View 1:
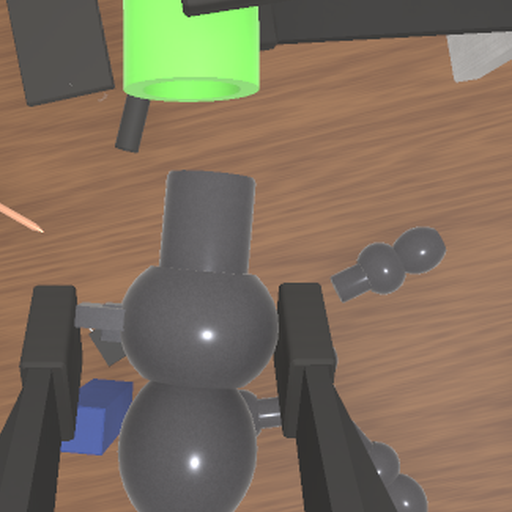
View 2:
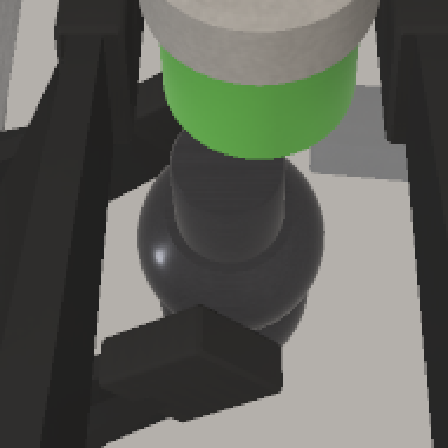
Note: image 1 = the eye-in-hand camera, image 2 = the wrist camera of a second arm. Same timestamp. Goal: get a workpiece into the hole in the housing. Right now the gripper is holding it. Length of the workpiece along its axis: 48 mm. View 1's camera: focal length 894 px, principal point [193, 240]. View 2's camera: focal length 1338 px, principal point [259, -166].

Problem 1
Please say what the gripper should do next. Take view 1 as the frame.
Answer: Tilt the workpiece's tail end 6 deg right, pivoting on its tip. Move the workpiece 2.7 mm left and 3.3 mm away from the camera. Then slide it straight in.
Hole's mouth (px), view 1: [191, 90]
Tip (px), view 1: [211, 175]
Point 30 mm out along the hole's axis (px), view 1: [193, 300]
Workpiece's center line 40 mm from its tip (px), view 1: [186, 464]
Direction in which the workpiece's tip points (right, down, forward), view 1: [0.09, -1.00, 0.02]
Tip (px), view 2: [227, 160]
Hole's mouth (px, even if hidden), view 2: [259, 73]
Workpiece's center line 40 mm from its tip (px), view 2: [233, 290]
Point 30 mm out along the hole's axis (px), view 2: [259, 216]
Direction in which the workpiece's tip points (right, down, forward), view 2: [0.00, -0.61, -0.79]
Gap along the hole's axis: 12.5 mm
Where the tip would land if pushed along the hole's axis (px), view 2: [225, 95]
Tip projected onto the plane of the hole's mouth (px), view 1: [210, 85]
